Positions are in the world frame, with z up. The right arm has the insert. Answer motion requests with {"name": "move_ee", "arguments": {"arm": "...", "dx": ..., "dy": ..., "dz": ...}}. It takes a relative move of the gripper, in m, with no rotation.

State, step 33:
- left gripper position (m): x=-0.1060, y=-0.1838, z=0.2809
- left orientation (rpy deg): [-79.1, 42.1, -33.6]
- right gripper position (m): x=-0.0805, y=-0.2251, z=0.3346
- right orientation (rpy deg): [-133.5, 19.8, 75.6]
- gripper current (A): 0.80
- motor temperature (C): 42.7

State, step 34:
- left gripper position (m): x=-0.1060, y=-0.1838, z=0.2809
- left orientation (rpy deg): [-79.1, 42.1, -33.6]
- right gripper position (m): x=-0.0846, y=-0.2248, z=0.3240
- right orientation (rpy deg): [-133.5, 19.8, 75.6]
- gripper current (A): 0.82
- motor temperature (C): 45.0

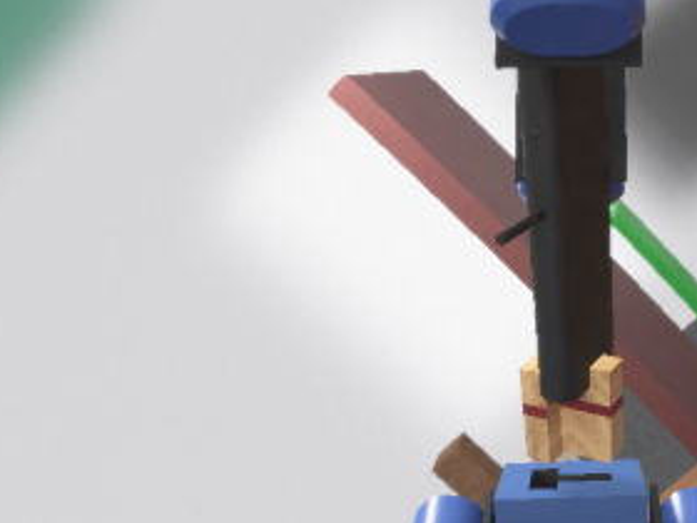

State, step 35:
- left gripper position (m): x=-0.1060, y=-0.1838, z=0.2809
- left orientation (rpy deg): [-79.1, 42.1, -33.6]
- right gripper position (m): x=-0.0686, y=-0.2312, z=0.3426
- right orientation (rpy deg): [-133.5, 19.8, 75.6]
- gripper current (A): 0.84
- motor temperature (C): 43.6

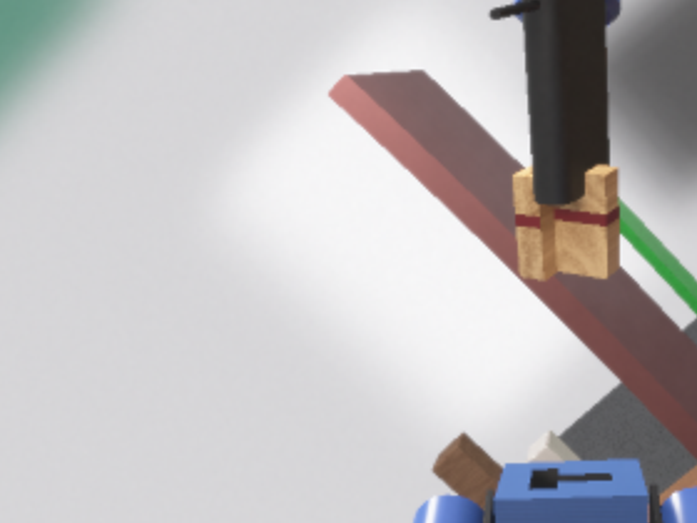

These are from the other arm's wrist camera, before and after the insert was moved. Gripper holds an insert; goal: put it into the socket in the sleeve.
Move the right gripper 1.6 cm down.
{"name": "move_ee", "arguments": {"arm": "right", "dx": 0.0000, "dy": 0.0000, "dz": -0.0160}}
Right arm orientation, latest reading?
[-133.5, 19.8, 75.6]
